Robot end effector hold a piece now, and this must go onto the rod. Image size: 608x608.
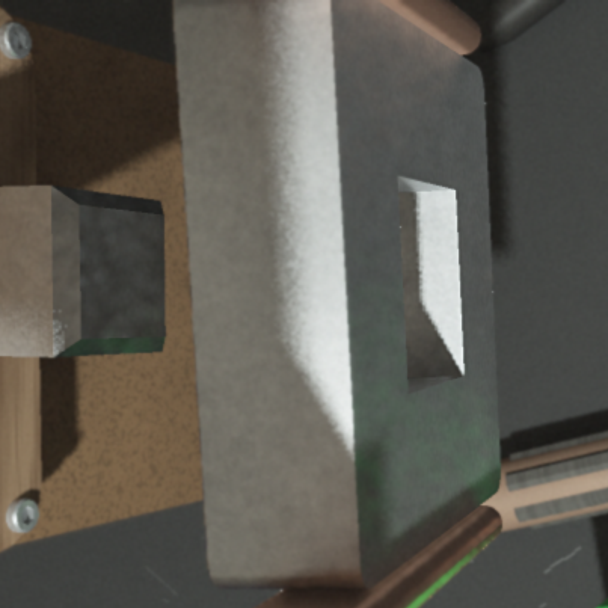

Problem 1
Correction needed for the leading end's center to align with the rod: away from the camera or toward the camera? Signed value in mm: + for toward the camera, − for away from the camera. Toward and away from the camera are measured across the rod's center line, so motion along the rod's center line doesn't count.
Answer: 6.0
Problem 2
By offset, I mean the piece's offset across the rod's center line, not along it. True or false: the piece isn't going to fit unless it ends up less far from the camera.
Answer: True
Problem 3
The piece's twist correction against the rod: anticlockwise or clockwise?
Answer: The twist correction is clockwise.
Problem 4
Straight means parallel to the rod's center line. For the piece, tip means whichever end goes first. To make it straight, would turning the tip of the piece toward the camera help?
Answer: No
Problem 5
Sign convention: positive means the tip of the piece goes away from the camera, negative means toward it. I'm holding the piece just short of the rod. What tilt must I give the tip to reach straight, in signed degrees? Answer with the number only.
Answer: 9
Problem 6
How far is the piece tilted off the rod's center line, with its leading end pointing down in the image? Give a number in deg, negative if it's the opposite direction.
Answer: 2
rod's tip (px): (124, 274)
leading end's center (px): (306, 289)
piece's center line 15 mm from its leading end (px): (430, 284)
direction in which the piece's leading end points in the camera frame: [-0.99, 0.03, 0.14]
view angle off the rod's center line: 52°
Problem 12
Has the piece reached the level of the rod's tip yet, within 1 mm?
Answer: no
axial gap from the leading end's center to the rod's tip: 20.5 mm
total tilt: 9°
